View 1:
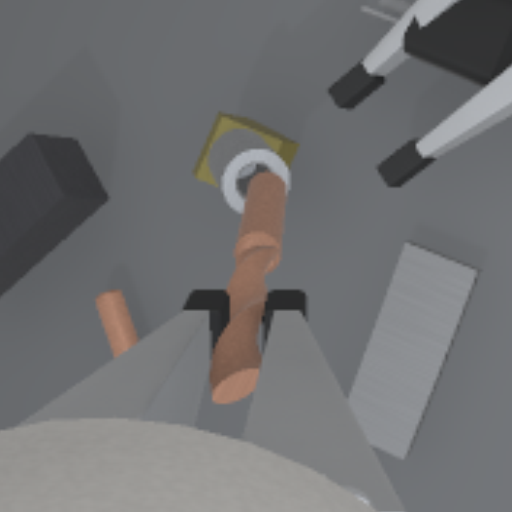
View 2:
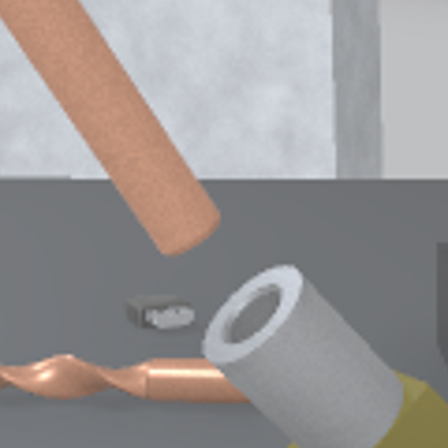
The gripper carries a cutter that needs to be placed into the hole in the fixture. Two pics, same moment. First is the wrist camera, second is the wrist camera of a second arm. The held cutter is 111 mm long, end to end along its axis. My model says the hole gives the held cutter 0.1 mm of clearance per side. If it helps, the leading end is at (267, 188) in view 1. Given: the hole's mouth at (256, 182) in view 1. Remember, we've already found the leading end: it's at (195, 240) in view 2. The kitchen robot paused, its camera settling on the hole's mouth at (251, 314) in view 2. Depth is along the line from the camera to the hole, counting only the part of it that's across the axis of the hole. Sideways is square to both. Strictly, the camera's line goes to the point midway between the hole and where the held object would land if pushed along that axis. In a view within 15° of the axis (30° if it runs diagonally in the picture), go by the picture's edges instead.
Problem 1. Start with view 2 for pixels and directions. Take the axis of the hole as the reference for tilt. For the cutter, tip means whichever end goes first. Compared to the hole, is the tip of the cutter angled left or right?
Left.
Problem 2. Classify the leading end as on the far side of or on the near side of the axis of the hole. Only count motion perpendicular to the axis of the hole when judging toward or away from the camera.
Near side
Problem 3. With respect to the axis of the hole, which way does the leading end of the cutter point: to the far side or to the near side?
Near side
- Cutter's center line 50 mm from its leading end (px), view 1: (257, 255)
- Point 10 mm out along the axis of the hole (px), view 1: (262, 191)
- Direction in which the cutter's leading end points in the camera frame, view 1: [0.00, -0.33, 0.94]
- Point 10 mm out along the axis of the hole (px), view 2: (214, 276)
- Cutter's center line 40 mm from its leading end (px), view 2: (50, 25)
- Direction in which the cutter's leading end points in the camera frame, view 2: [0.52, 0.79, 0.32]
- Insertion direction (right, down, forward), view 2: [0.60, 0.62, 0.51]
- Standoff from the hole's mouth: 18.0 mm
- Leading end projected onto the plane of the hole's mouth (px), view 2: (264, 310)
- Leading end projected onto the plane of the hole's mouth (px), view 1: (255, 173)
